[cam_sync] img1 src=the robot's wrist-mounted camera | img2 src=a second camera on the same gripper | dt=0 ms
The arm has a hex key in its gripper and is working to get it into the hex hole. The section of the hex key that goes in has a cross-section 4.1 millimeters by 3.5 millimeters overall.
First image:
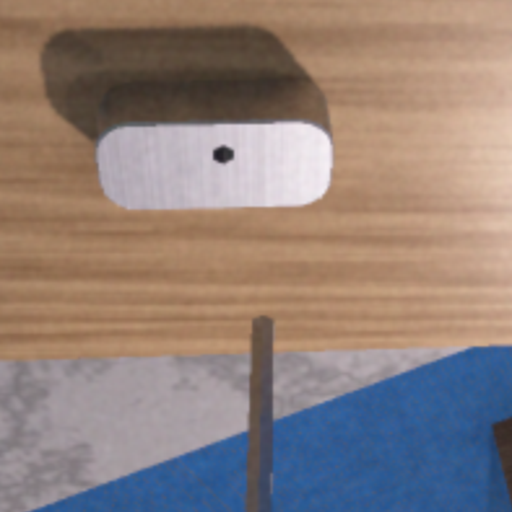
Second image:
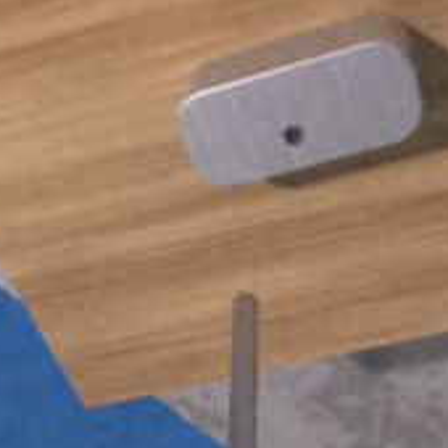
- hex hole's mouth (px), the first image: [223, 154]
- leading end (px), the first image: [262, 323]
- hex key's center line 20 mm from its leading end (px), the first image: [261, 409]
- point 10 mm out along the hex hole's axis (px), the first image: [224, 185]
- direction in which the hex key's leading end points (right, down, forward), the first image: [0.00, -0.71, 0.70]
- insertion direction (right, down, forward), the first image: [-0.05, -0.76, 0.64]
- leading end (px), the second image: [245, 299]
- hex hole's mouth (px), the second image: [294, 135]
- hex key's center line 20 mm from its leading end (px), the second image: [243, 387]
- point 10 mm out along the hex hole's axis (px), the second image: [291, 160]
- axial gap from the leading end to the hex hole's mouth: 4.95 cm
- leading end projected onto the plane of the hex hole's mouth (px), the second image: [269, 151]
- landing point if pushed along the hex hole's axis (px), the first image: [252, 146]

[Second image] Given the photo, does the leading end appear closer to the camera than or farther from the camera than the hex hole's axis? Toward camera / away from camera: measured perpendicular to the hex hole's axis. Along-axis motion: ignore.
farther

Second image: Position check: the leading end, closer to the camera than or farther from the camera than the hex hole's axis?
farther

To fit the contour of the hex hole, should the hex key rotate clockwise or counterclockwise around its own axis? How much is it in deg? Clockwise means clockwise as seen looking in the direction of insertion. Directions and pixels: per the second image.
Hard to tell from this view: probably between 6° clockwise and 26° counterclockwise. I'd look again from closer, or from another side.

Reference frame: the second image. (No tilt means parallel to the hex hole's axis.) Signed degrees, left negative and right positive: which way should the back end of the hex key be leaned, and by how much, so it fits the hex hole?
-5°

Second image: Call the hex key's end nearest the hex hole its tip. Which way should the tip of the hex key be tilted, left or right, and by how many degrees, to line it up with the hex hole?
Right, 5 degrees

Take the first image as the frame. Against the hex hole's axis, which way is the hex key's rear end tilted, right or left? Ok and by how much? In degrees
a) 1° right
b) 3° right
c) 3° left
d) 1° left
c

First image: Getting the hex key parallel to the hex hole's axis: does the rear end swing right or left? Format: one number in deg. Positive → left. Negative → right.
-3
